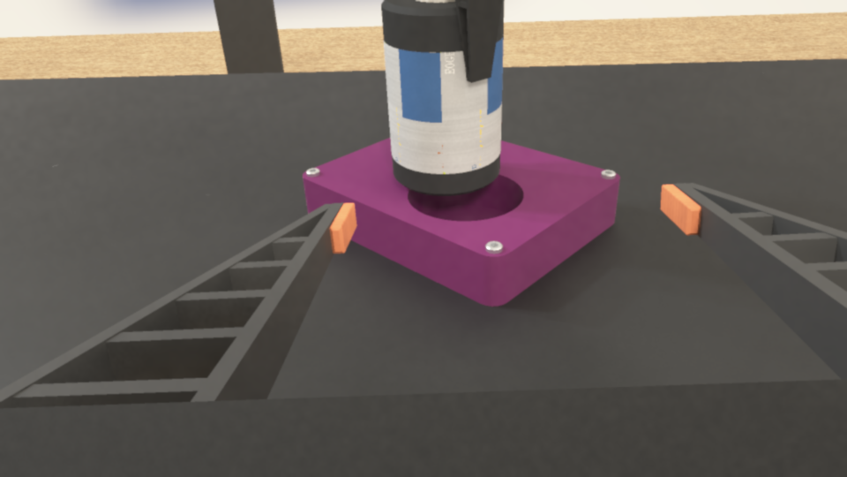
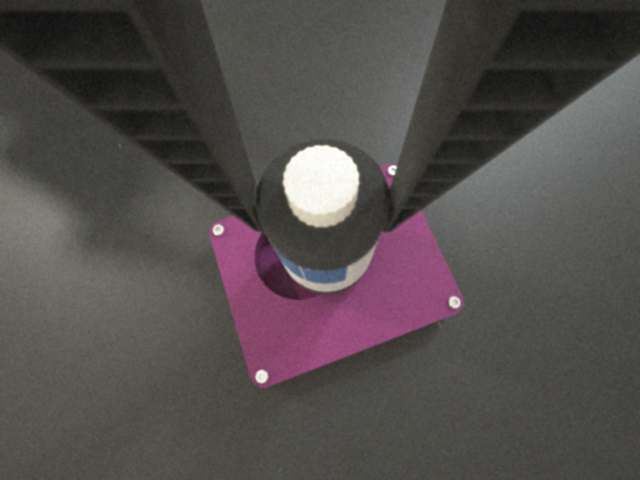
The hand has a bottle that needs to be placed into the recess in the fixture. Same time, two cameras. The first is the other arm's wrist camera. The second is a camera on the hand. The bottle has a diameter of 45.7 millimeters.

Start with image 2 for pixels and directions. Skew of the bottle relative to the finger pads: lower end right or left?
right

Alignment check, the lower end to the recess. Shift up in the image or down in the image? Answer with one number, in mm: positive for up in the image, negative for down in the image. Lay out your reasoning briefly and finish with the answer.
Lower end at [326, 251], recess at [299, 254]
Gap along the axis ≈ 3.9 mm
Pushed straight in, it lands at [326, 252]
Its miss has a component of 1.7 px up in the image
Scale that way ≈ 1.82 px/mm
Offset = 1.7 / 1.82 = 0.9 mm
Answer: -0.9

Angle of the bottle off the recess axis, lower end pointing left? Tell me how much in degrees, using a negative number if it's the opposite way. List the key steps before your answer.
Lower end at [326, 251]
50 mm back along its center line: [324, 218]
If it were straight, that would be at [328, 220]
The difference has a component of 3.8 px left
At about 2.54 px/mm, that's 3.8 / 2.54 = 1.5 mm
Its upper end leans asin(1.5 / 50) = 2° that way, so its lower end points right
Answer: -2
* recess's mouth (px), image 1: [465, 193]
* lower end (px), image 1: [446, 173]
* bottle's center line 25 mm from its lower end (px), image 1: [445, 118]
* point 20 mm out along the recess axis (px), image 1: [465, 148]
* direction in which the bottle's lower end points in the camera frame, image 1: [0.04, 0.85, 0.53]
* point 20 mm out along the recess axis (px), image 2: [296, 244]
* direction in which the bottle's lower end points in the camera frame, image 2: [0.03, 0.30, 0.95]
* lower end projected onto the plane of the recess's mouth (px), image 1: [446, 181]
